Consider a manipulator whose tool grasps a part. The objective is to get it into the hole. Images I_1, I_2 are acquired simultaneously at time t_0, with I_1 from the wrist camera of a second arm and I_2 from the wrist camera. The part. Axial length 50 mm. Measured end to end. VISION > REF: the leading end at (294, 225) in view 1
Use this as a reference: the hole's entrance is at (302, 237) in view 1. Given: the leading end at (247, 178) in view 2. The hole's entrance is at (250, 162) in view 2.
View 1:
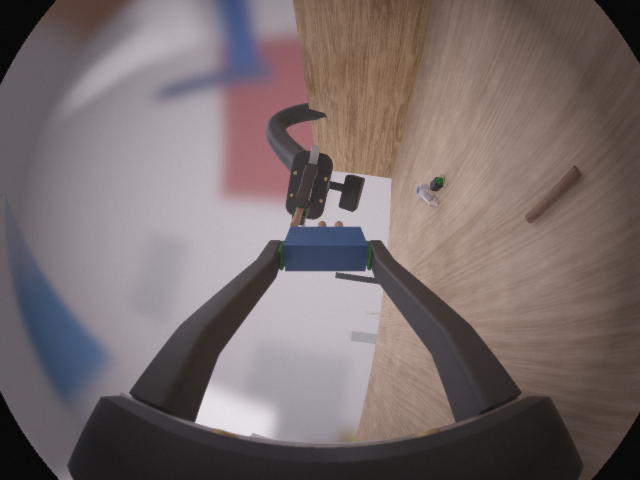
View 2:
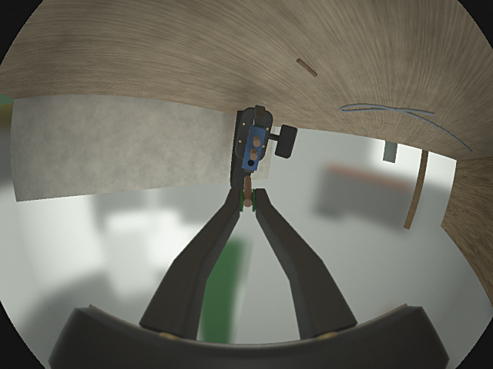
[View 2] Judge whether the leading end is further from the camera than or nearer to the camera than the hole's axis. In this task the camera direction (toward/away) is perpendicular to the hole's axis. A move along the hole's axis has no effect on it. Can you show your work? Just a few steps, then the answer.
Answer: View 2: leading end at (247, 178), hole at (250, 162)
View 1: leading end at (294, 225), hole at (302, 237)
Let g be the gap along the axis, d the offset away from view 2's camera, and s the offset to the right in view 2
s ≈ -2.7 mm
In view 2 it looks 16.1 mm out along the axis: 0.27 g + 0.96 d + 0.02 s = 16.1
In view 1 it looks 8.1 mm out along the axis: 0.41 g - 0.08 d + 0.91 s = 8.1
Solving: g = 27.5 mm, d = 9.1 mm
Answer: further
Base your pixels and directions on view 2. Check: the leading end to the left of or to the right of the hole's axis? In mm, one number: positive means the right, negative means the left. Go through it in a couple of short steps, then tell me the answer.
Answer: Leading end at (247, 178), hole at (250, 162)
Gap along the axis ≈ 27.2 mm
Pushed straight in, it lands at (248, 170)
Its miss has a component of 2.4 px to the left
Scale that way ≈ 0.88 px/mm
Offset = 2.4 / 0.88 = 2.7 mm
Answer: -2.7
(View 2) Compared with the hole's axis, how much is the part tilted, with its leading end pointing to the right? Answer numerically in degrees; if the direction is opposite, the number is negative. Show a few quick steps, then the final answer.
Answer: Leading end at (247, 178)
30 mm back along its center line: (247, 191)
If it were straight, that would be at (246, 191)
The difference has a component of 0.8 px to the right
At about 1.19 px/mm, that's 0.8 / 1.19 = 0.7 mm
Its tail end leans asin(0.7 / 30) = 1° that way, so its leading end points to the left
Answer: -1
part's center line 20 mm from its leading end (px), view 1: (297, 217)
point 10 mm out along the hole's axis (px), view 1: (303, 232)
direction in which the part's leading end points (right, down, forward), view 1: [0.00, 0.43, -0.91]
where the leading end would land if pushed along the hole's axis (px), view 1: (289, 238)
